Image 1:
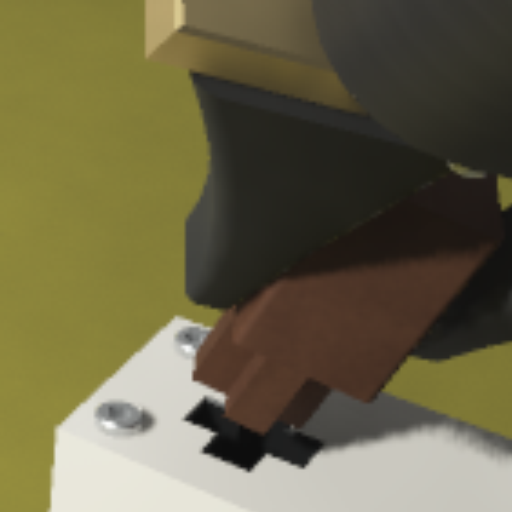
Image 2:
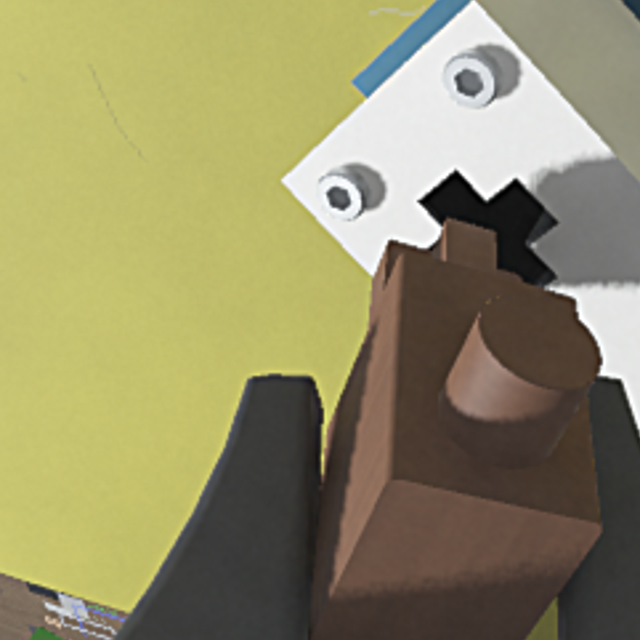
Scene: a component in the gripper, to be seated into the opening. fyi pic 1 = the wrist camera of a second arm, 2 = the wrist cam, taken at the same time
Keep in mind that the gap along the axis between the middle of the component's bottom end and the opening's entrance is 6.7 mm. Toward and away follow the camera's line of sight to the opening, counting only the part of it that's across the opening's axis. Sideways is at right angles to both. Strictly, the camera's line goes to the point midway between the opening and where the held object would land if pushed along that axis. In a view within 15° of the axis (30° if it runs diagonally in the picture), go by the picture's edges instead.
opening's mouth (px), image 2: (487, 239)
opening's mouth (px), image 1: (253, 431)
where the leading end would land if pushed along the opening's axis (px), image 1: (239, 435)
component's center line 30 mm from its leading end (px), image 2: (444, 509)
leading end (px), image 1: (245, 392)
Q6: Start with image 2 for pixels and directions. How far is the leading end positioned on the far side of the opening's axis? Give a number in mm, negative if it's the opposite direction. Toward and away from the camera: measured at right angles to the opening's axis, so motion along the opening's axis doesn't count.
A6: 2
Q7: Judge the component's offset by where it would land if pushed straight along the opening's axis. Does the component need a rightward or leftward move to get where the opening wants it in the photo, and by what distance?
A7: Rightward, 1 mm
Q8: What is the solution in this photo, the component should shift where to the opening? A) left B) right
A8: B
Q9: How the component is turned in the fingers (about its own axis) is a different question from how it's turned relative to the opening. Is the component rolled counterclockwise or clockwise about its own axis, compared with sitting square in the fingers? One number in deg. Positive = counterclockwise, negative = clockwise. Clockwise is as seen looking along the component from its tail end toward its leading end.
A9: -19.8
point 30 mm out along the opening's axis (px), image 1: (284, 229)
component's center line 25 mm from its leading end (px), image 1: (355, 244)
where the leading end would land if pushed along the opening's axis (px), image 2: (469, 242)
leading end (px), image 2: (447, 274)
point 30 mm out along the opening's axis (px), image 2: (373, 408)
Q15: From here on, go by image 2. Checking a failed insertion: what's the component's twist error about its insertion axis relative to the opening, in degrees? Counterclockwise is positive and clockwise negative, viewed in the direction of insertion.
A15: 22.3°
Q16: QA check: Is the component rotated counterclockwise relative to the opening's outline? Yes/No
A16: Yes
